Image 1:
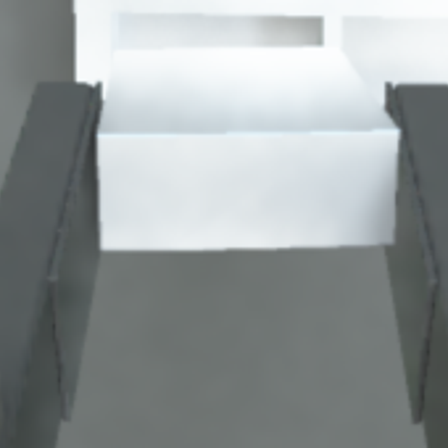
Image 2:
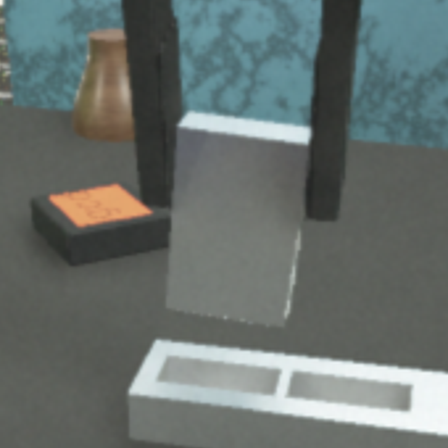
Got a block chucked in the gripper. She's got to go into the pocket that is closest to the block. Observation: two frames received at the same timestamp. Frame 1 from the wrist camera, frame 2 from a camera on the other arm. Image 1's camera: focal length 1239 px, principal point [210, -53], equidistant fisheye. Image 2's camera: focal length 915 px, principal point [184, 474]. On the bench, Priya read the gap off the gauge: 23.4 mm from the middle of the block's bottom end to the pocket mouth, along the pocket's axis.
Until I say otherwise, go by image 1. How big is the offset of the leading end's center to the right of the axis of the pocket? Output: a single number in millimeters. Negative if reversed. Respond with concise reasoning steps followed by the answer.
Leading end at [226, 92], pocket at [216, 60]
Gap along the axis ≈ 23.4 mm
Pushed straight in, it lands at [228, 60]
Its miss has a component of 12.3 px to the right
Scale that way ≈ 5.68 px/mm
Offset = 12.3 / 5.68 = 2.2 mm
So: 2.2
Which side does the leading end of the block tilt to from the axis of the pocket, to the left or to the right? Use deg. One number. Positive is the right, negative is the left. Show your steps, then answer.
Leading end at [226, 92]
50 mm back along its center line: [247, 186]
If it were straight, that would be at [220, 193]
The difference has a component of 27.1 px to the right
At about 8.45 px/mm, that's 27.1 / 8.45 = 3.2 mm
Its rear end leans asin(3.2 / 50) = 4° that way, so its leading end points to the left
So: -4
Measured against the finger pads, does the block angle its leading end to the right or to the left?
Left
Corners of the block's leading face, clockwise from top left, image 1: [114, 49], [337, 47], [336, 134], [116, 137]
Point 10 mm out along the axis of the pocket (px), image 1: [215, 73]
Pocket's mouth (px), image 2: [219, 374]
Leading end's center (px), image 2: [228, 307]
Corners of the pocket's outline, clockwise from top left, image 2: [167, 355], [282, 368], [274, 396], [154, 381]
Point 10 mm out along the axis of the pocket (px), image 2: [220, 346]
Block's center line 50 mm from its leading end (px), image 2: [247, 136]
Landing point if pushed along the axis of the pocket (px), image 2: [226, 375]
